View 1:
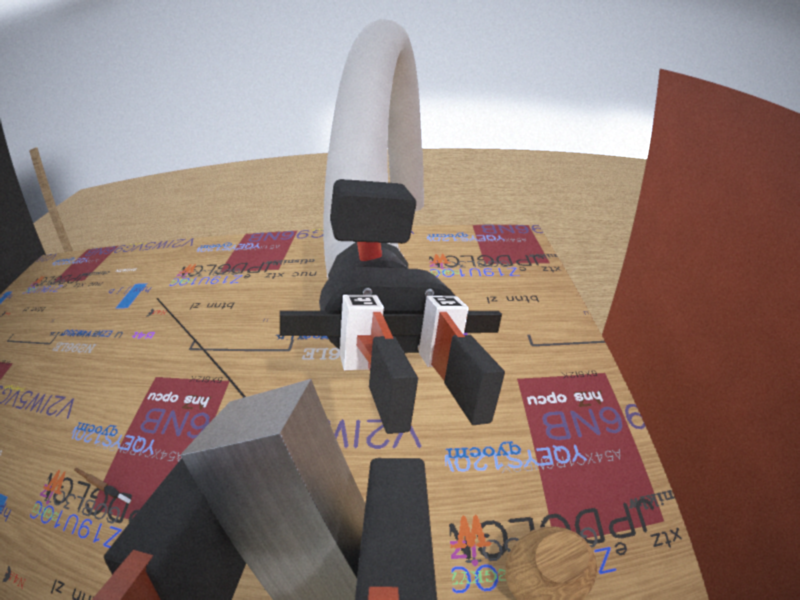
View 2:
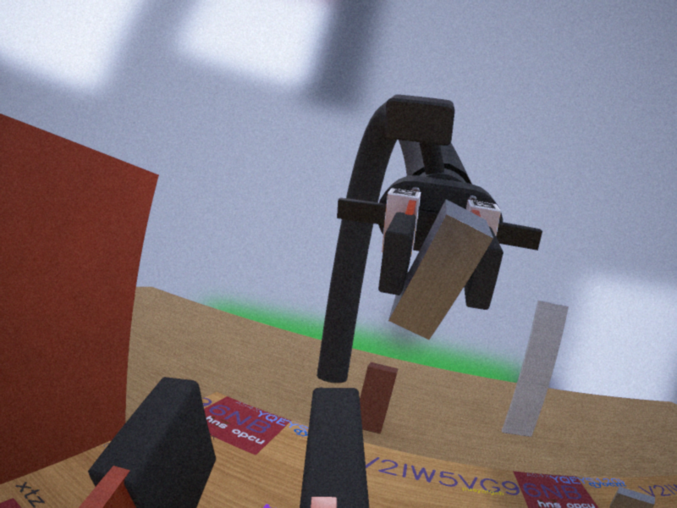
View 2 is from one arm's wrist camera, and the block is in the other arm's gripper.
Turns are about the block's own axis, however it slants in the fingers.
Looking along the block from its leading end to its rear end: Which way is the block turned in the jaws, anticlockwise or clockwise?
clockwise

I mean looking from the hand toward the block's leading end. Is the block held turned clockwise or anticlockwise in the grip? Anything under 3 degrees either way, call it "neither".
anticlockwise

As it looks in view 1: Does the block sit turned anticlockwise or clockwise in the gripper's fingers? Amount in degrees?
anticlockwise, 18 degrees

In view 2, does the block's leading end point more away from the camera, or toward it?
toward

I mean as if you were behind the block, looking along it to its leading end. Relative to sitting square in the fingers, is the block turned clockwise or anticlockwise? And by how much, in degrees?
anticlockwise, 18 degrees
